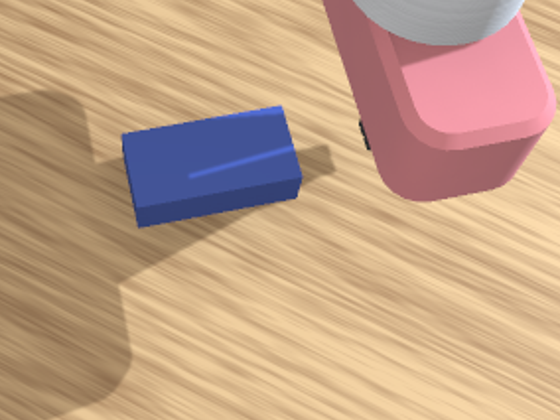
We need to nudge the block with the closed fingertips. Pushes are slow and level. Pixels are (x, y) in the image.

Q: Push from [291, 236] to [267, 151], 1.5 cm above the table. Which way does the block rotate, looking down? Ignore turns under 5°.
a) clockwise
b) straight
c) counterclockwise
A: c
